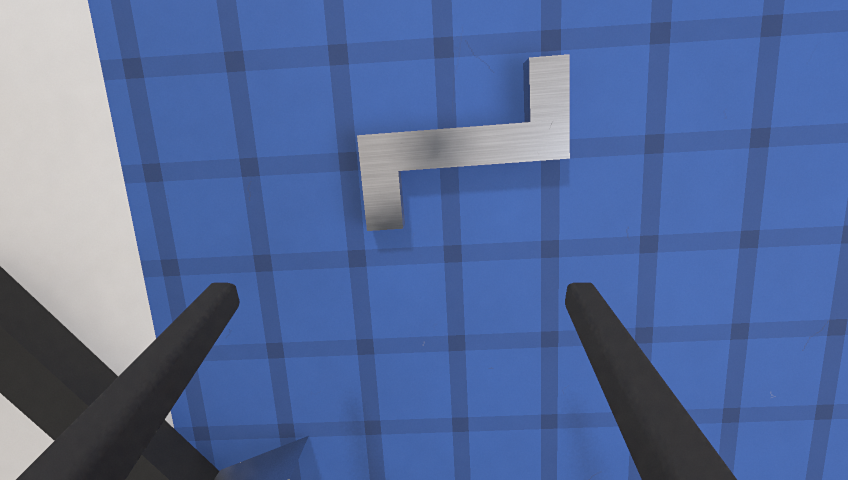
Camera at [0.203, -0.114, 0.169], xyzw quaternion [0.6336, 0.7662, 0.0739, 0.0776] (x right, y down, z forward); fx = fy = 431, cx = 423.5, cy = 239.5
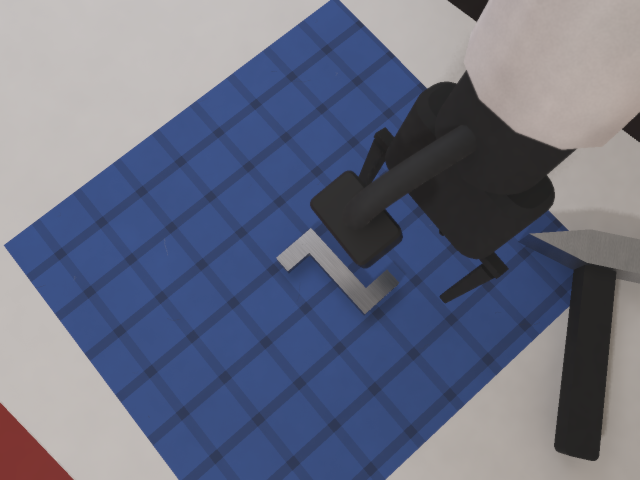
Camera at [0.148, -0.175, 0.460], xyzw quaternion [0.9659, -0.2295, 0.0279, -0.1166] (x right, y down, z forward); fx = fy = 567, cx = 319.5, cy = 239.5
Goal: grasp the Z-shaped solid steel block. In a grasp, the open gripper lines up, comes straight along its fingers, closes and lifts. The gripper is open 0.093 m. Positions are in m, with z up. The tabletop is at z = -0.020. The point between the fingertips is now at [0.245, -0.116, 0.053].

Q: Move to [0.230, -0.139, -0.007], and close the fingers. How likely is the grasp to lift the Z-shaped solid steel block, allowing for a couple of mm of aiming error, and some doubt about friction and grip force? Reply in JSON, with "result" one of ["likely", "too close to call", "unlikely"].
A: {"result": "too close to call"}
